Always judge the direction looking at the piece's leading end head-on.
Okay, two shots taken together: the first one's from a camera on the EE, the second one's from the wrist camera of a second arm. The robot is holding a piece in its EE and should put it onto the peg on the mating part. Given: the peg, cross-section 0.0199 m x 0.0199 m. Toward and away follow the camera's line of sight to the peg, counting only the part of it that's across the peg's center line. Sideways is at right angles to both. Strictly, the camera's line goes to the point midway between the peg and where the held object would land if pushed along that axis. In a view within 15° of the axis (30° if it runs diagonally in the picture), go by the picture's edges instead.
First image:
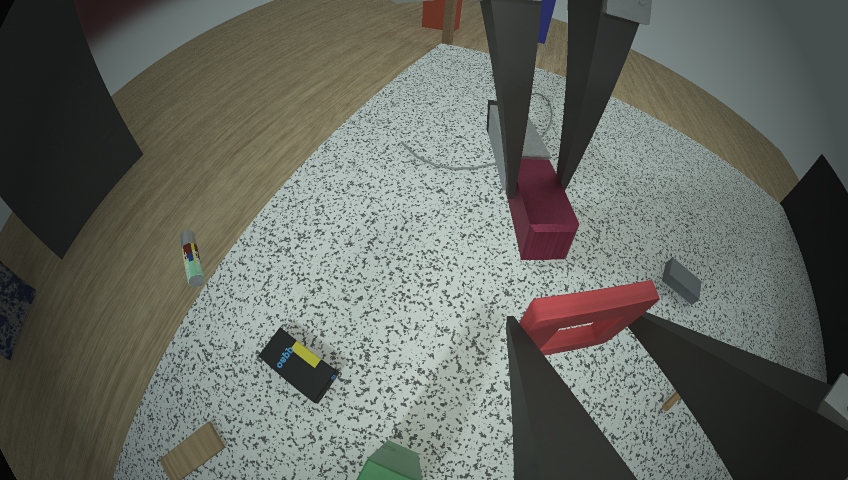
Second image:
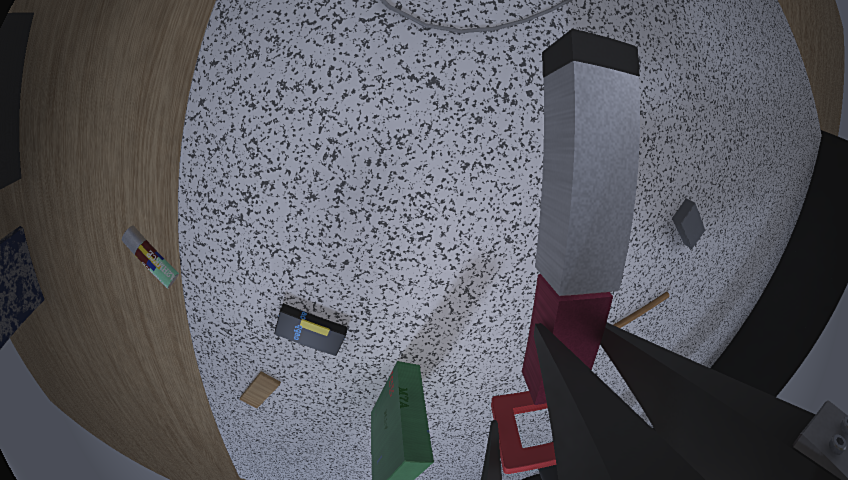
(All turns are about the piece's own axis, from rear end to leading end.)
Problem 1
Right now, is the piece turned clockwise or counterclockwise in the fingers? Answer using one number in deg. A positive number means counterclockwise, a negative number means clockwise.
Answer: -2
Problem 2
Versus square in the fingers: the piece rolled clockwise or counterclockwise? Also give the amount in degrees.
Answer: Clockwise, 2°
